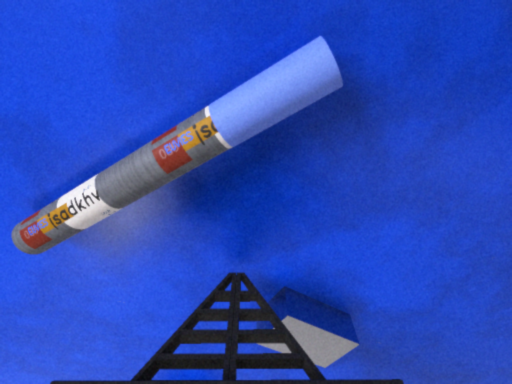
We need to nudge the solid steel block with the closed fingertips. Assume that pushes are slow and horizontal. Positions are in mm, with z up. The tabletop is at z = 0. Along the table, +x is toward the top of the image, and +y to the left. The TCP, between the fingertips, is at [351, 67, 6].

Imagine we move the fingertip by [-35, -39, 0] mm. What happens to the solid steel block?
It slides, and turns clockwise by about 35° (seen from above).

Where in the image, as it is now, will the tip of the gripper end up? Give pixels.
[309, 318]
